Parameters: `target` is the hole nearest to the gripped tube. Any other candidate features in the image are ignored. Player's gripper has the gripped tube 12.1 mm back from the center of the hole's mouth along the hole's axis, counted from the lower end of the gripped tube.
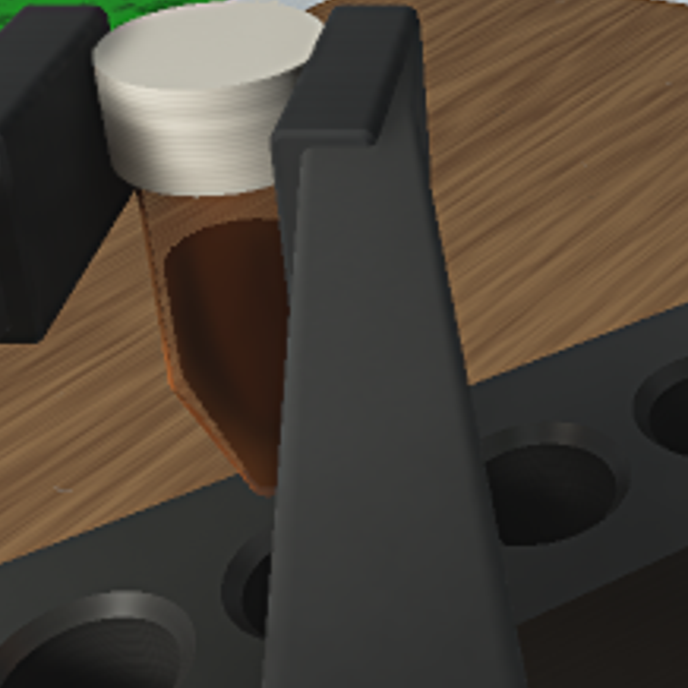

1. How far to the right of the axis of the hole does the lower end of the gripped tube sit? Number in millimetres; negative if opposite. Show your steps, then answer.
Bottom at (272, 483), hole at (324, 568)
Gap along the axis ≈ 12.1 mm
Pushed straight in, it lands at (293, 571)
Its miss has a component of 31.6 px to the left
Scale that way ≈ 9.57 px/mm
Offset = 31.6 / 9.57 = 3.3 mm
Answer: -3.3
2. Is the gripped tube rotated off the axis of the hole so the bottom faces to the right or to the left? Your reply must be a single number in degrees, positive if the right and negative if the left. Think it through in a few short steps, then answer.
Bottom at (272, 483)
50 mm back along its center line: (211, 44)
If it were straight, that would be at (169, 43)
The difference has a component of 40.9 px to the right
At about 11.5 px/mm, that's 40.9 / 11.5 = 3.6 mm
Its top leans asin(3.6 / 50) = 4° that way, so its bottom points to the left
Answer: -4
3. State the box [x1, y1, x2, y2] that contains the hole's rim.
[239, 512, 409, 630]
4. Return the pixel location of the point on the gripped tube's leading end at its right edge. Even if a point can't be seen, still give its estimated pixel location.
(292, 478)
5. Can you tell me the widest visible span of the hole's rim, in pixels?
176
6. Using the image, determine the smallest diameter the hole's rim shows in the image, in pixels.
111
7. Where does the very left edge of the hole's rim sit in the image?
(239, 593)
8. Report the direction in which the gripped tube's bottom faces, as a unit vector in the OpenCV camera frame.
[0.00, 0.89, 0.45]
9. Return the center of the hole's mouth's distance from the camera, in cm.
17.4 cm
